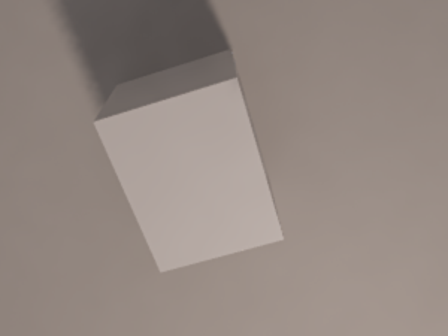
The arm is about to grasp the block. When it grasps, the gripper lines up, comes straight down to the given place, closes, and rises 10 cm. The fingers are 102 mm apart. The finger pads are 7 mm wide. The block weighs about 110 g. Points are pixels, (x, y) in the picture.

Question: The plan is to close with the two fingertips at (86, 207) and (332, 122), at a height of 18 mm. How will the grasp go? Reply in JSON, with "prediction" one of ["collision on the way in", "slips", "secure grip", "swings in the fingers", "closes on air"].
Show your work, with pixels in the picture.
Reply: Way in: clear.
The fingers overlap it by 27 mm from their tips.
Width at the pads: 46 mm
Once gripped, the pads press on it head-on.
Weight: about 110 g
Center of mass: (196, 158), 6 mm horizontally from the middle of where it's gripped
The pads can hold that.
Answer: {"prediction": "secure grip"}
